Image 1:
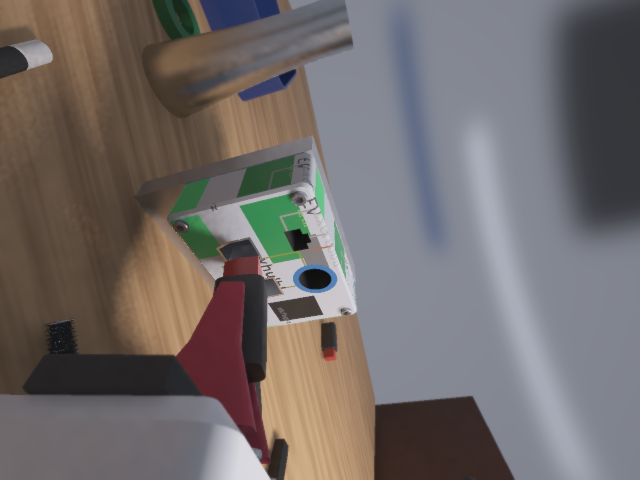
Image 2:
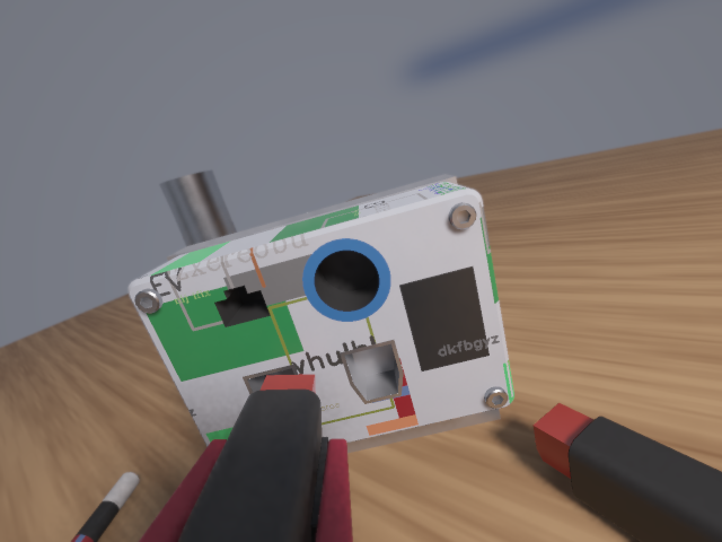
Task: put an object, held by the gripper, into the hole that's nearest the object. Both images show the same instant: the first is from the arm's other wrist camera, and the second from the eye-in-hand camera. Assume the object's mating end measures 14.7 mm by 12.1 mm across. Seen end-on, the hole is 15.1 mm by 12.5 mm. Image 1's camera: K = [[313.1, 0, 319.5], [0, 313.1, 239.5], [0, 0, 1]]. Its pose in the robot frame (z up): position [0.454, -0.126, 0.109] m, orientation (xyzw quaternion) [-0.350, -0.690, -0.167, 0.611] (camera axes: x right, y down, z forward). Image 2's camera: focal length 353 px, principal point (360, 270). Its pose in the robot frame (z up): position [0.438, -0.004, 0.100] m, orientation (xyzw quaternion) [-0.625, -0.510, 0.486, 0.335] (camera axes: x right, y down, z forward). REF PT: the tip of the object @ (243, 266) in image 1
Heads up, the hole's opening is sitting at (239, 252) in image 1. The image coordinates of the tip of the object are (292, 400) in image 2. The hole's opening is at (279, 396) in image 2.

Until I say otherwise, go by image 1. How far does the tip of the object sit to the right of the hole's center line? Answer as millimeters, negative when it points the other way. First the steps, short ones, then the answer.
Tip at (243, 266), hole at (239, 252)
Gap along the axis ≈ 4.2 mm
Pushed straight in, it lands at (245, 259)
Its miss has a component of 7.9 px to the right
Scale that way ≈ 2.3 px/mm
Offset = 7.9 / 2.3 = 3.4 mm
So: 3.4
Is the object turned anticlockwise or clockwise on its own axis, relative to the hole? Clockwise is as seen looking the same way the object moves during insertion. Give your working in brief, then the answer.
Across its tip, its midline runs from (226, 267) to (260, 264)
Matched to the hole, that would run from (228, 270) to (259, 261)
So it's rolled about 15° clockwise
So: clockwise
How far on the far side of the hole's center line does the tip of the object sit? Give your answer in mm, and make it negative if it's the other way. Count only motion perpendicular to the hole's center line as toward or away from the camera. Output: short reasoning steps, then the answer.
Image 1: tip at (243, 266), hole at (239, 252)
Image 2: tip at (292, 400), hole at (279, 396)
Let g be the gap along the axis, d the offset away from image 1's camera, and s the offset to the right in image 1
s ≈ 3.4 mm
In image 1 it looks 5.4 mm out along the axis: 0.74 g + 0.67 d - 0.01 s = 5.4
In image 2 it looks 3.5 mm across the axis (right is positive): 1.0 d + 0.02 s = 3.5
Solving: g = 4.2 mm, d = 3.4 mm
So: 3.4
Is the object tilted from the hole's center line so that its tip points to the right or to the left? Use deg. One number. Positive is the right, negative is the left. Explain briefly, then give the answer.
Tip at (243, 266)
10 mm back along its center line: (242, 284)
If it were straight, that would be at (239, 284)
The difference has a component of 3.0 px to the right
At about 2.45 px/mm, that's 3.0 / 2.45 = 1.2 mm
Its tail end leans asin(1.2 / 10) = 7° that way, so its tip points to the left
So: -7
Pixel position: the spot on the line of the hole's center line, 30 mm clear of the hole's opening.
(223, 310)
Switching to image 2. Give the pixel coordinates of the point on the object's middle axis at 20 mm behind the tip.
(277, 456)
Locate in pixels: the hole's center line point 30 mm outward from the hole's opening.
(245, 499)
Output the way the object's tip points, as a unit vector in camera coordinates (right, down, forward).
[-0.04, -0.20, 0.98]
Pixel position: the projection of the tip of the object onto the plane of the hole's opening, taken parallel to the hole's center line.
(295, 390)
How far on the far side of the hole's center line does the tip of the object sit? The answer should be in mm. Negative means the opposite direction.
-3.3
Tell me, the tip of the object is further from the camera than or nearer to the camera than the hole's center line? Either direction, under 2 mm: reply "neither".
nearer
